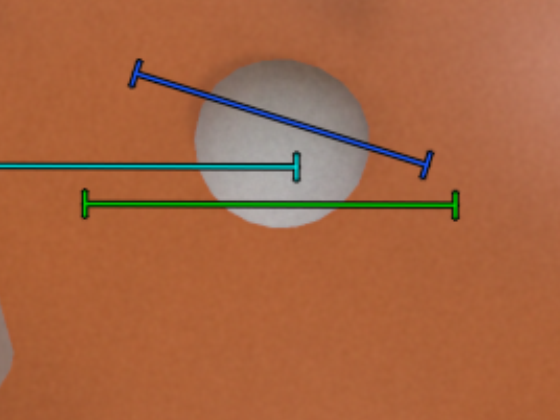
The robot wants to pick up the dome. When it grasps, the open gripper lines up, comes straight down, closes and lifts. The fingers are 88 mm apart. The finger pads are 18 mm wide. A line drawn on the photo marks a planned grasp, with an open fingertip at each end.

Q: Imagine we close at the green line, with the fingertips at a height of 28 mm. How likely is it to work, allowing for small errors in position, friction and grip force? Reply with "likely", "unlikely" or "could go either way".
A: unlikely
